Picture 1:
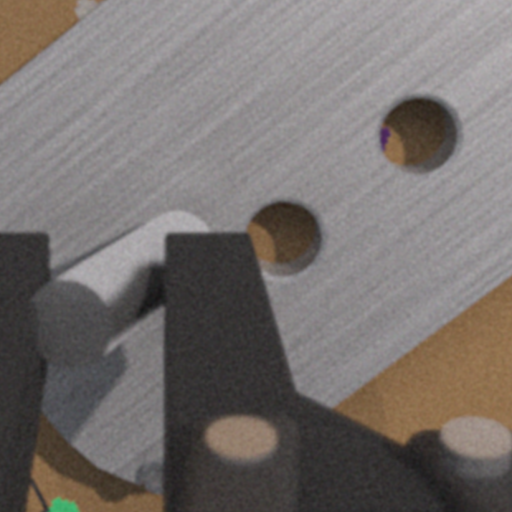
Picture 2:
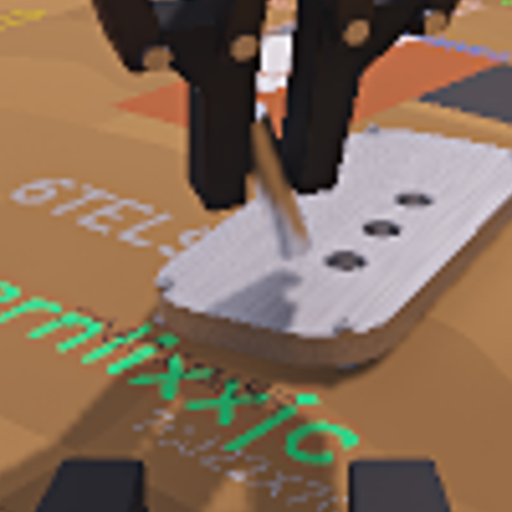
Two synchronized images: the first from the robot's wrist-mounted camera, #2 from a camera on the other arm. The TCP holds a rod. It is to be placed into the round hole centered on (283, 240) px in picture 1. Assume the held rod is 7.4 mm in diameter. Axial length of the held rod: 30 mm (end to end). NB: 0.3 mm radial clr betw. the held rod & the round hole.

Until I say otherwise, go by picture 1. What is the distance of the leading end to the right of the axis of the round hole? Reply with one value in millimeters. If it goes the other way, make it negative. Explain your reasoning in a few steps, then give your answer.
Leading end at (179, 247), round hole at (283, 240)
Gap along the axis ≈ 4.6 mm
Pushed straight in, it lands at (178, 237)
Its miss has a component of 105.0 px to the left
Scale that way ≈ 9.68 px/mm
Offset = 105.0 / 9.68 = 10.8 mm
=> -10.8
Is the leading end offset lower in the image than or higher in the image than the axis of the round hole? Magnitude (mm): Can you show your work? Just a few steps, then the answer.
Leading end at (179, 247), round hole at (283, 240)
Gap along the axis ≈ 4.6 mm
Pushed straight in, it lands at (178, 237)
Its miss has a component of 2.6 px toward the top of the picture
Scale that way ≈ 9.47 px/mm
Offset = 2.6 / 9.47 = 0.3 mm
=> higher, 0.3 mm
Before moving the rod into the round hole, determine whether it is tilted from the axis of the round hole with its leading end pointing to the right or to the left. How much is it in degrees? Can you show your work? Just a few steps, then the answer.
Leading end at (179, 247)
30 mm back along its center line: (68, 324)
If it were straight, that would be at (182, 329)
The difference has a component of 114.5 px to the left
At about 12.63 px/mm, that's 114.5 / 12.63 = 9.1 mm
Its rear end leans asin(9.1 / 30) = 18° that way, so its leading end points to the right
=> right, 18 degrees
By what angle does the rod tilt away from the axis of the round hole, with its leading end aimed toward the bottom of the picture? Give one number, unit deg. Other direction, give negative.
0
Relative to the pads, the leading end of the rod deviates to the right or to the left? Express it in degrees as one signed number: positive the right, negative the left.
17
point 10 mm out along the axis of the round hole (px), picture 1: (292, 261)
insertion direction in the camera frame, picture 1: [0.00, -0.19, 0.98]
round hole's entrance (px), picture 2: (345, 260)
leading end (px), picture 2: (294, 248)
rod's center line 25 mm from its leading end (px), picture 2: (255, 137)
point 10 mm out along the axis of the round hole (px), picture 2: (346, 213)
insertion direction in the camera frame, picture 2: [0.00, 0.84, 0.54]
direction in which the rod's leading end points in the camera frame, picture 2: [0.27, 0.73, 0.62]
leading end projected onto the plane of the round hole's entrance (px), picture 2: (294, 270)
